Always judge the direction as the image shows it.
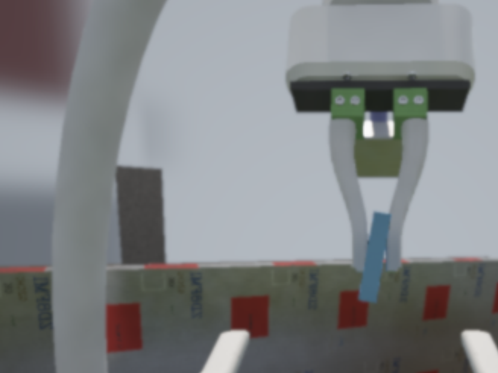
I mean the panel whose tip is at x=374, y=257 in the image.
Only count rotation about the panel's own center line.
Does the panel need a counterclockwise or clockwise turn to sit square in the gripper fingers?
Counterclockwise
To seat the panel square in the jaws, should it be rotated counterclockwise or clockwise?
Counterclockwise
